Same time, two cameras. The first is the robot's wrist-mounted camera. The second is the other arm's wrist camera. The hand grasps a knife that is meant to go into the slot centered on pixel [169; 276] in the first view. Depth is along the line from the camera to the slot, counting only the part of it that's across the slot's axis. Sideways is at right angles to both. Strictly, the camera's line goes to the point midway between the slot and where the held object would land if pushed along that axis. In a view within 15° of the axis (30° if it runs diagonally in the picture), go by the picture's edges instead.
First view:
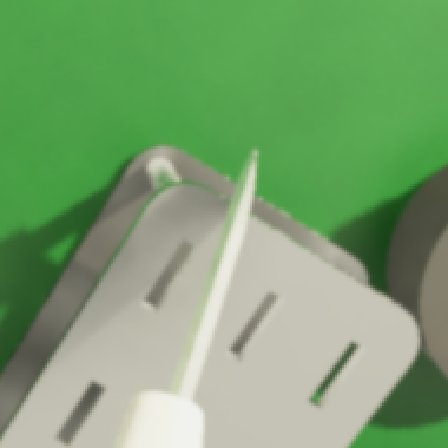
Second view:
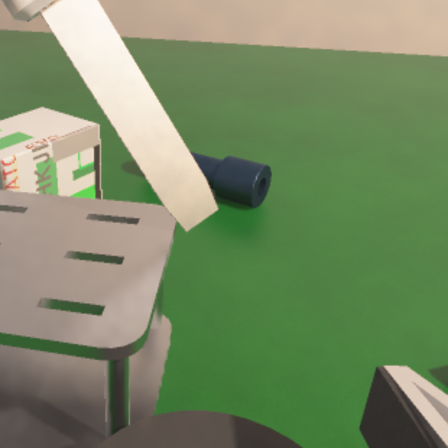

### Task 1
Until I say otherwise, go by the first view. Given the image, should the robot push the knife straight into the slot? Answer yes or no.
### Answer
No. Tilt the knife's back end 31 deg to the right and 14 deg nearer to the camera, pivoting on its tip. Twist it 30 deg clockwise, as seen from its back end. Move the knife 20.7 mm to the left and 8.4 mm further from the camera. Then slide it straight in.
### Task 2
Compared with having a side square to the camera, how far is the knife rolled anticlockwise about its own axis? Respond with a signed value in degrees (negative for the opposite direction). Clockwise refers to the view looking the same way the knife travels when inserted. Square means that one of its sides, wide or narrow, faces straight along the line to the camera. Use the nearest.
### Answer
10
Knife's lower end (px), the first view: (252, 171)
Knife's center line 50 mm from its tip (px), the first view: (182, 390)
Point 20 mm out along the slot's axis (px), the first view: (184, 310)
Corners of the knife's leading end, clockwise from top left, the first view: (252, 148), (257, 148), (252, 194), (248, 193)
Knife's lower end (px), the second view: (202, 220)
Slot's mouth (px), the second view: (112, 218)
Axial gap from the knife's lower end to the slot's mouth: 2.8 mm
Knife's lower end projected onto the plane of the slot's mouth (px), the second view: (201, 230)
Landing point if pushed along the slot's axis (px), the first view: (249, 168)
